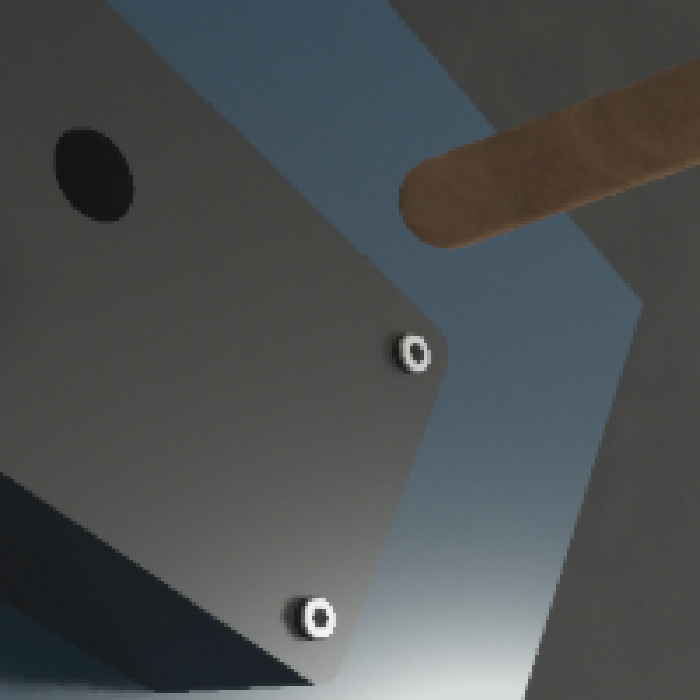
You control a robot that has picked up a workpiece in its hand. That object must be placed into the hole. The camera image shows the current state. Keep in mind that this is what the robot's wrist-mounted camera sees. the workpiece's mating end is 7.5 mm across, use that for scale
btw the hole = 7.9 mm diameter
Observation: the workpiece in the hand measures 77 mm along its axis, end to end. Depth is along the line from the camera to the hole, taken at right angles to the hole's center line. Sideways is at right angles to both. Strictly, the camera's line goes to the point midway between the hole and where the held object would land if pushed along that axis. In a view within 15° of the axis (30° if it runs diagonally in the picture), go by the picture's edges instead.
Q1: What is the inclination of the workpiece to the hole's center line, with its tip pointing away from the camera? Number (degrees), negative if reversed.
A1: -14

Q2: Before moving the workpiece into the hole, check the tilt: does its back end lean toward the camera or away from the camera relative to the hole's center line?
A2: Away

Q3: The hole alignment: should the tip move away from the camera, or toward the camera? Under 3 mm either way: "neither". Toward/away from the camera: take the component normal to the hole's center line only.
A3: Toward

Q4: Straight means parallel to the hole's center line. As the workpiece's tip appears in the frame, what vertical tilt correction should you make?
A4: Tip tilted up

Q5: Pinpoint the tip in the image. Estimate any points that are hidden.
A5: (407, 217)

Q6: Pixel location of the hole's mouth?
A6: (94, 175)

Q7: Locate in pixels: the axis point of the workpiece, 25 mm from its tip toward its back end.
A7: (672, 121)

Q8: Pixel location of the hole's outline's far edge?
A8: (130, 168)

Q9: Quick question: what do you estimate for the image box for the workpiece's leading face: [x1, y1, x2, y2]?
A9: [395, 197, 419, 237]

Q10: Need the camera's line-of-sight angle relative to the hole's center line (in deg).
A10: 42°

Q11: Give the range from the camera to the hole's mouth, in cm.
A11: 18.2 cm

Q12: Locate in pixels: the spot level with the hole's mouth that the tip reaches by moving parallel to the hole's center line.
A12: (178, 260)

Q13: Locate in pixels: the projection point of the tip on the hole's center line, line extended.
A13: (329, 123)
